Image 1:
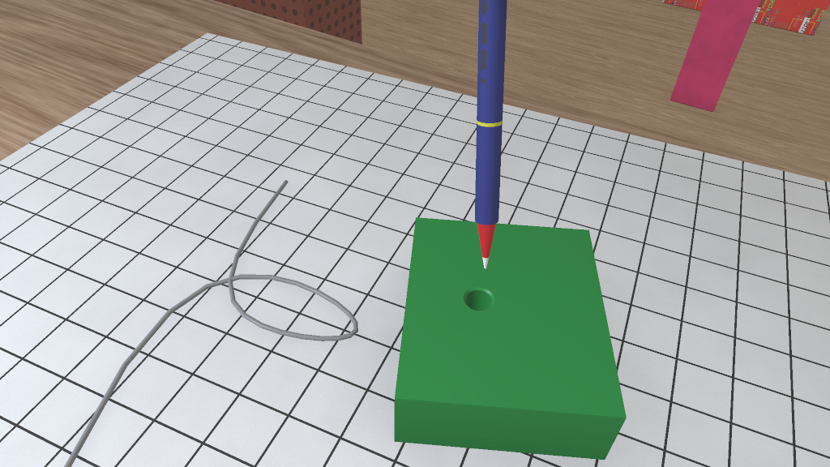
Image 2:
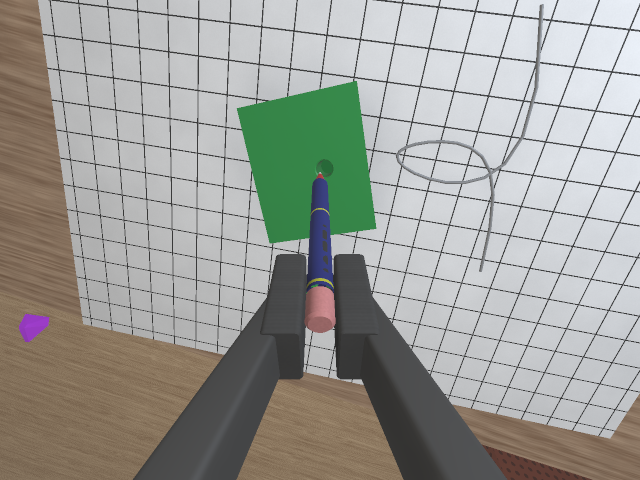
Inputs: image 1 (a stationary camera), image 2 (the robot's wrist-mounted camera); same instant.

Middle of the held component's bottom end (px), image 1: [485, 268]
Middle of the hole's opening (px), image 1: [479, 299]
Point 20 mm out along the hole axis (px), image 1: [484, 266]
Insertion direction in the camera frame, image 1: [-0.03, 0.73, 0.68]
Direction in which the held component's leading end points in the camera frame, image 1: [0.03, 0.89, 0.45]
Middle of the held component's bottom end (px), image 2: [320, 172]
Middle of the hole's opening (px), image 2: [324, 168]
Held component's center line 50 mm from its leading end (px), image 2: [320, 207]
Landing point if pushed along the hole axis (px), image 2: [323, 170]
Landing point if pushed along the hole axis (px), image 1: [480, 297]
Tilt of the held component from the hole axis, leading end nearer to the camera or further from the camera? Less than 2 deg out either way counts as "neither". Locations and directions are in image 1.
Nearer
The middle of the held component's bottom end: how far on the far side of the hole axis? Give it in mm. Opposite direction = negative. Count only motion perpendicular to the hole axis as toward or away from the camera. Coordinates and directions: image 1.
1
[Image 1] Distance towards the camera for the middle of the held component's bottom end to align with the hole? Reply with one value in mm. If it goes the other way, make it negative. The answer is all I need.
1
